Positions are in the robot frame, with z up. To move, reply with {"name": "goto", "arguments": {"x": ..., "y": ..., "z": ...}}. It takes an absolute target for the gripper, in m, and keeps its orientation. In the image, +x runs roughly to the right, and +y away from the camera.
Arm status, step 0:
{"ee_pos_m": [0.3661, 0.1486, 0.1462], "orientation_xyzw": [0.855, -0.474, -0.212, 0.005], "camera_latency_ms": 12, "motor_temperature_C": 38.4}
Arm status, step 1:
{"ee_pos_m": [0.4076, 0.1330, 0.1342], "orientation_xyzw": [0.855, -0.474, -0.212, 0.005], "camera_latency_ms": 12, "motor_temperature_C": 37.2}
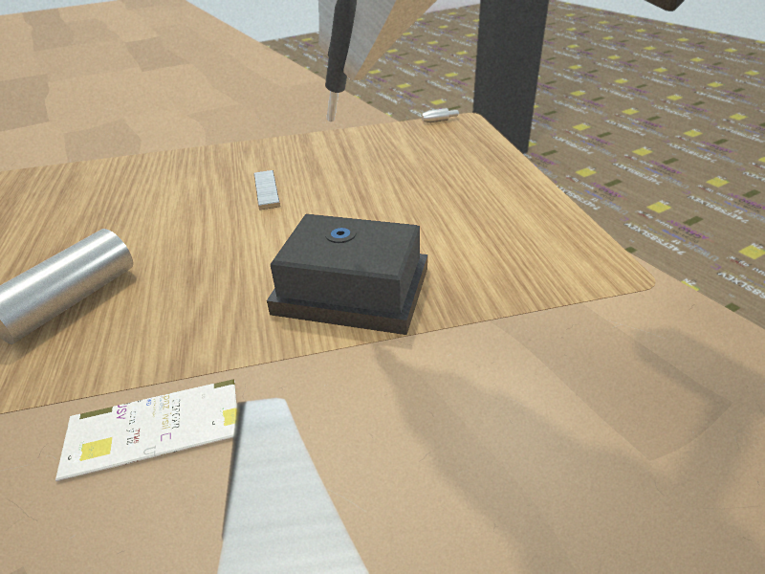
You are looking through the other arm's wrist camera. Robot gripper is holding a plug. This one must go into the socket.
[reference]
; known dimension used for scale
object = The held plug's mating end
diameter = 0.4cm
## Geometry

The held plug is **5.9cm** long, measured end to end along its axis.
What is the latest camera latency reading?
12 ms

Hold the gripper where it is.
{"name": "goto", "arguments": {"x": 0.4076, "y": 0.1330, "z": 0.1342}}
